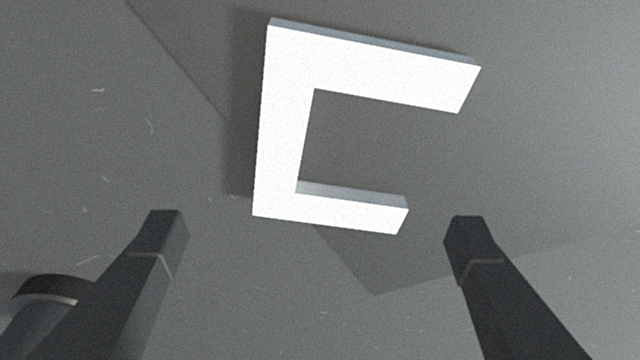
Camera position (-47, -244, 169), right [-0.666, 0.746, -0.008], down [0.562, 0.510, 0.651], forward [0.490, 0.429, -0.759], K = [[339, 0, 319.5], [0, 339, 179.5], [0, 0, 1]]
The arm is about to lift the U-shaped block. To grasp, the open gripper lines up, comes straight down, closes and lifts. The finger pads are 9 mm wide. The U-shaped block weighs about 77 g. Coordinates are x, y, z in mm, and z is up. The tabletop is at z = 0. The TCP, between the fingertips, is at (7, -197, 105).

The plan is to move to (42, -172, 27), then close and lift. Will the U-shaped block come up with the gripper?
No.

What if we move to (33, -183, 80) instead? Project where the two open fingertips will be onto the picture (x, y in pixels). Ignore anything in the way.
(207, 224) and (393, 228)

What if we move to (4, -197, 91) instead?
(205, 184) and (443, 188)

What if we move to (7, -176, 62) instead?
(266, 167) and (447, 170)

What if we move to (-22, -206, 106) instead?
(213, 142) and (537, 149)

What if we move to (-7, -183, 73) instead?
(270, 152) and (479, 156)

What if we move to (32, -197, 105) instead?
(148, 263) and (379, 267)

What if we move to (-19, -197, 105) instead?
(238, 169) and (538, 175)

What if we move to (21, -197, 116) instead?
(151, 277) and (416, 282)
